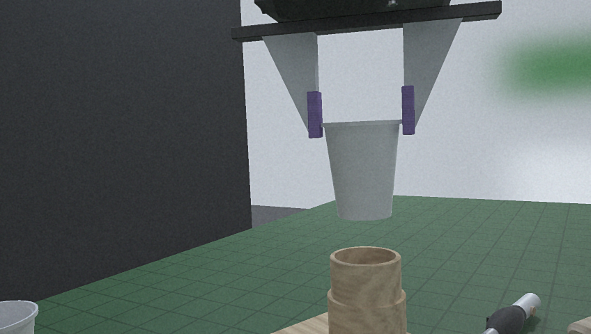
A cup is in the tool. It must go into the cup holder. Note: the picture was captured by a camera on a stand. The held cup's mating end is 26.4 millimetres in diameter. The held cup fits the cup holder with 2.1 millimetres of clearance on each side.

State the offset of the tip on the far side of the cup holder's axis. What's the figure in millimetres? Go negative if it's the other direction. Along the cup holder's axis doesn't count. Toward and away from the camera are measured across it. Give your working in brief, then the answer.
Tip at (364, 215), cup holder at (364, 255)
Gap along the axis ≈ 20.0 mm
Pushed straight in, it lands at (365, 254)
Its miss has a component of 1.1 px away from the camera
Scale that way ≈ 0.56 px/mm
Offset = 1.1 / 0.56 = 2.0 mm
Final answer: 2.0
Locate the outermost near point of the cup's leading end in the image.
(364, 220)
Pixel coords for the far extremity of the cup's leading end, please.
(364, 210)
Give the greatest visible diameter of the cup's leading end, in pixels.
53 px
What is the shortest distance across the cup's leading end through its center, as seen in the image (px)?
10 px
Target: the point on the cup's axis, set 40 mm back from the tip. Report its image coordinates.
(361, 135)
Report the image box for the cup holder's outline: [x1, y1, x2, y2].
[334, 247, 395, 264]
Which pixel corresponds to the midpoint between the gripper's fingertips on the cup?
(361, 136)
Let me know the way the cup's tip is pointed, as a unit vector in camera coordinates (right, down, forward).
[0.05, 1.00, 0.09]
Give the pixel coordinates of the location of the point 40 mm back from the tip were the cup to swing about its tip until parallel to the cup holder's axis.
(361, 135)
